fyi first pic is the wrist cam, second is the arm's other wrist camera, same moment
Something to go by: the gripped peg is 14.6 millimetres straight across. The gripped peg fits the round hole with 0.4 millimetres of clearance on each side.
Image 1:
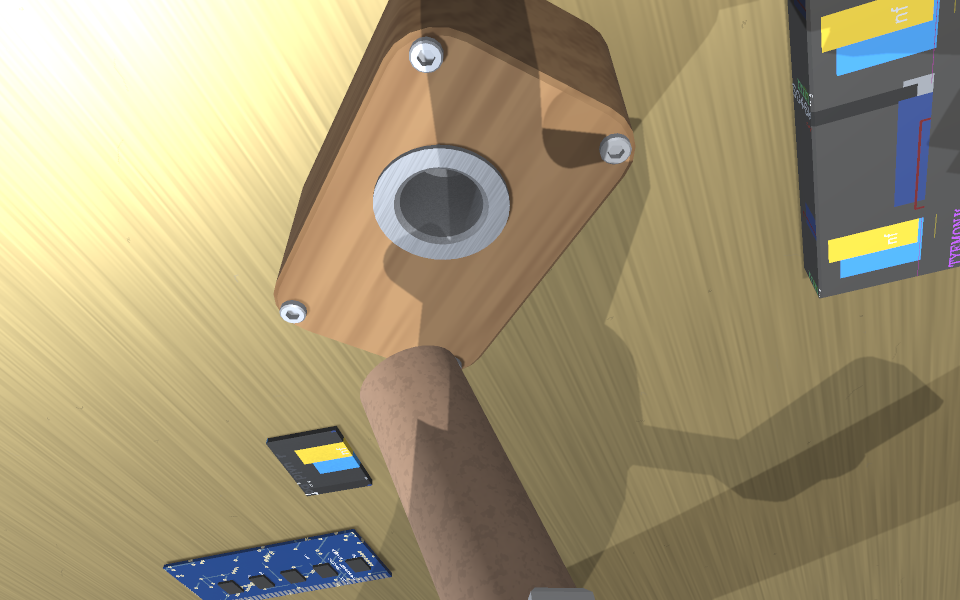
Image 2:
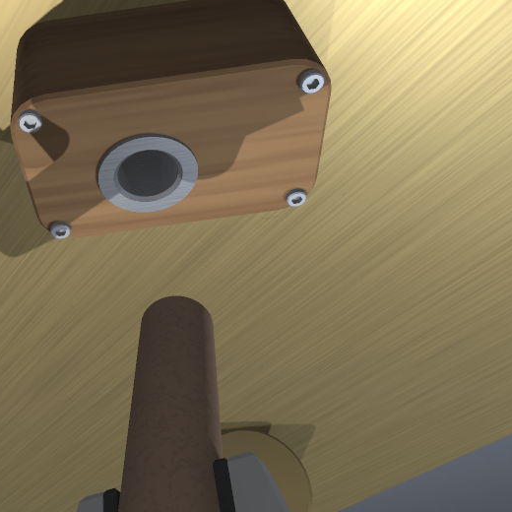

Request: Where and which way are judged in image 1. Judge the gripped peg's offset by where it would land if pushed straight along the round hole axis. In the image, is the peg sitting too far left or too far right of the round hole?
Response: Left
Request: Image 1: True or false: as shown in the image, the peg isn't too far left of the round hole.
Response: False
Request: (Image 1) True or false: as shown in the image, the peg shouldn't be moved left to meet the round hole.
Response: True
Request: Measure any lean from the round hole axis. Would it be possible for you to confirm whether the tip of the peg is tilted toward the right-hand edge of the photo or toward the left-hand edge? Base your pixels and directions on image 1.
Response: It is tilted toward the left-hand edge.
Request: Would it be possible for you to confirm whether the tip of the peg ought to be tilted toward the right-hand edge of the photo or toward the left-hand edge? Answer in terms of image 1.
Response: It ought to be tilted toward the right-hand edge.
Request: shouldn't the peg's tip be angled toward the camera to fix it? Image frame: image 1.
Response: no
